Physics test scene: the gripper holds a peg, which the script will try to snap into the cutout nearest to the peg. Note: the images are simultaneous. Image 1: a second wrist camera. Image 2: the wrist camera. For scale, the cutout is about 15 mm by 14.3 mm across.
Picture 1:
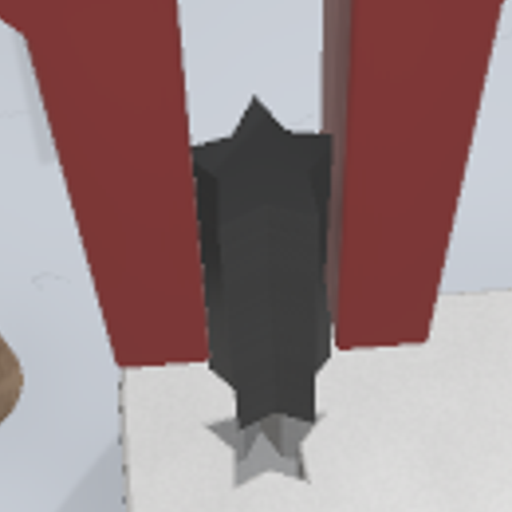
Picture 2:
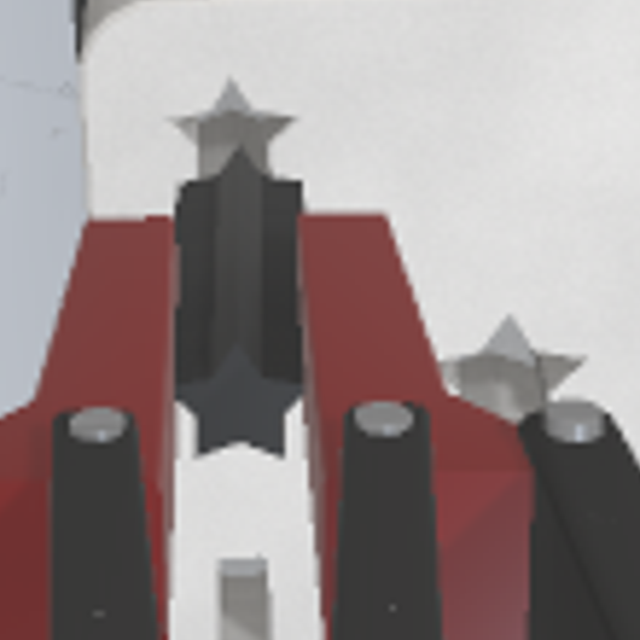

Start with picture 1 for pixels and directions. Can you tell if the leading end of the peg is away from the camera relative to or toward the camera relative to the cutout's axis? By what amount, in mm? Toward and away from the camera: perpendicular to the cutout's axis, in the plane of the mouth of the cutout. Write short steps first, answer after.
Picture 1: leading end at (271, 380), cutout at (265, 436)
Picture 2: leading end at (240, 200), cutout at (232, 138)
Let g be the gap along the axis, d the offset away from picture 1's camera, and s the offset to the right in picture 1
s ≈ 0.7 mm
In picture 1 it looks 6.6 mm out along the axis: 0.4 g + 0.92 d = 6.6
In picture 2 it looks 7.1 mm out along the axis: 0.49 g - 0.87 d + 0.08 s = 7.1
Solving: g = 15.3 mm, d = 0.5 mm
Final answer: Away, 0.5 mm
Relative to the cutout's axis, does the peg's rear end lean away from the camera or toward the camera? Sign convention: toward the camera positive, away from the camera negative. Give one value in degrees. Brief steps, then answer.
Leading end at (271, 380)
30 mm back along its center line: (265, 235)
If it were straight, that would be at (272, 243)
The difference has a component of 8.4 px away from the camera
At about 9.05 px/mm, that's 8.4 / 9.05 = 0.9 mm
Its rear end leans asin(0.9 / 30) = 2° that way, so its leading end points toward the camera
Final answer: -2
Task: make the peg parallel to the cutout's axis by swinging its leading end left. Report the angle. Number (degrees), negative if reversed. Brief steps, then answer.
Leading end at (271, 380)
30 mm back along its center line: (265, 235)
If it were straight, that would be at (272, 243)
The difference has a component of 7.0 px left
At about 10.36 px/mm, that's 7.0 / 10.36 = 0.7 mm
Its rear end leans asin(0.7 / 30) = 1° that way, so its leading end points right
Final answer: 1
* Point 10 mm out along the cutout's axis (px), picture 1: (265, 403)
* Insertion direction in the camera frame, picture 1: [-0.01, 0.31, 0.95]
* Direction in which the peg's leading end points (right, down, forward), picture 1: [0.01, 0.34, 0.94]
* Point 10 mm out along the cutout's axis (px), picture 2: (233, 180)
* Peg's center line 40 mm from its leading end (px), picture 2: (238, 401)
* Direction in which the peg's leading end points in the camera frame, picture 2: [0.03, -0.46, 0.89]
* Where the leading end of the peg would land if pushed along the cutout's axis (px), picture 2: (238, 135)
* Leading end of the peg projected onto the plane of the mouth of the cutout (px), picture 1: (271, 433)
